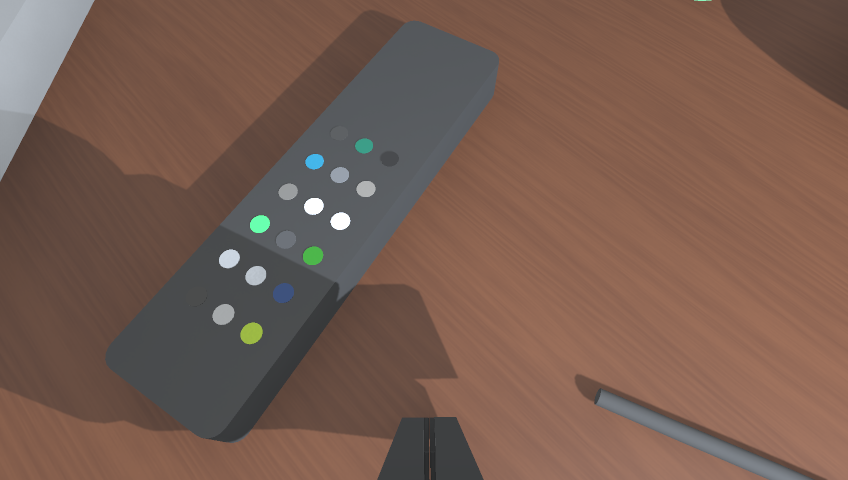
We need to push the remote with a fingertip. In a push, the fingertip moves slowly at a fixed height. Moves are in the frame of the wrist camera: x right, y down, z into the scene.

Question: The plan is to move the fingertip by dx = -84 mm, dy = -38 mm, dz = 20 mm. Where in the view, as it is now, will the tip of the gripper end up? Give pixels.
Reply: [197, 305]

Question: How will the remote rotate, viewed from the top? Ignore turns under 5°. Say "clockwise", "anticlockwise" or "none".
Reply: clockwise
